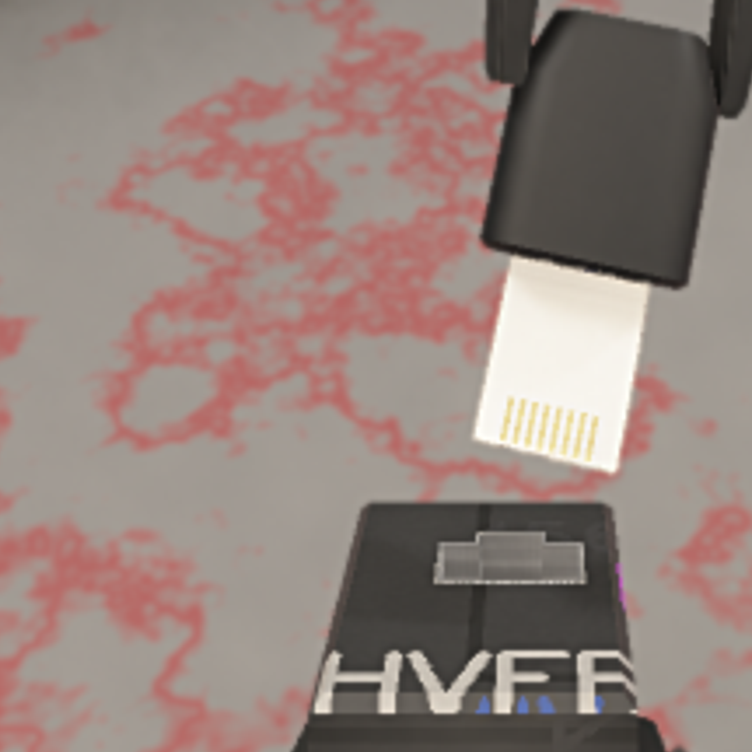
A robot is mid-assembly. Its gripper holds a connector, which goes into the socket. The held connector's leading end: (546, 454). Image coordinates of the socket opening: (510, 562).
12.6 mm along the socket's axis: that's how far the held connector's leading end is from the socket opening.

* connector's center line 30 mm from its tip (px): (616, 95)
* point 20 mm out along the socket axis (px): (510, 333)
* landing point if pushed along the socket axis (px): (546, 608)
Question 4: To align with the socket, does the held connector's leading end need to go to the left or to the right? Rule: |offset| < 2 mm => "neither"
left
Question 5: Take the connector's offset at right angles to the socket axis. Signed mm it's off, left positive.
-3 mm
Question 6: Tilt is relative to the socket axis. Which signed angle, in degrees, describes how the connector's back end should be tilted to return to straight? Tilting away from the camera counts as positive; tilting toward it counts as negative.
-16°
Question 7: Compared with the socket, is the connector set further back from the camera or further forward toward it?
Further forward
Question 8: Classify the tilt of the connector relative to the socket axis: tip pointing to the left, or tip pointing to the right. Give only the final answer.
left
